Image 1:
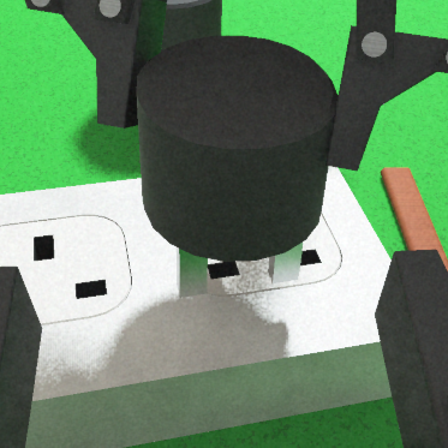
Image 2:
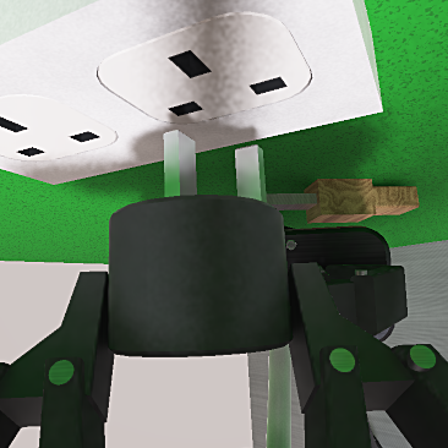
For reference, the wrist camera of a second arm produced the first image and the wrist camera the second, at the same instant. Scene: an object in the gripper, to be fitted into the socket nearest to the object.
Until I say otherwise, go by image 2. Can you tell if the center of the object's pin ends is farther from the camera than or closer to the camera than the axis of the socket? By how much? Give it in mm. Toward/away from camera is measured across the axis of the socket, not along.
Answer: 16.7 mm farther
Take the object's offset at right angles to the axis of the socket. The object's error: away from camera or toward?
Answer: Away from the camera.
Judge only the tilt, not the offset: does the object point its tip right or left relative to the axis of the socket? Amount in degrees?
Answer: 0°
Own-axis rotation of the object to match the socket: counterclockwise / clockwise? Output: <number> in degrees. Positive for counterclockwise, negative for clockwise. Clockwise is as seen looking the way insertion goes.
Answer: 0
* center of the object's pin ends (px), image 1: (228, 255)
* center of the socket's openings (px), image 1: (255, 238)
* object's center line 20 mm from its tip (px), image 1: (231, 192)
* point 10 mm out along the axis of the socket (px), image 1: (257, 210)
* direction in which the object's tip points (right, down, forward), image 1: [-0.02, 0.80, 0.60]
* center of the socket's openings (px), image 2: (206, 80)
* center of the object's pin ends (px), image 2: (194, 145)
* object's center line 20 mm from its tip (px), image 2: (197, 222)
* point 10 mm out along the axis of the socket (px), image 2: (208, 122)
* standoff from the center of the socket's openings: 8.7 mm
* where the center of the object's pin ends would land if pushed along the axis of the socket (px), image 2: (193, 114)
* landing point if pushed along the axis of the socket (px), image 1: (227, 280)
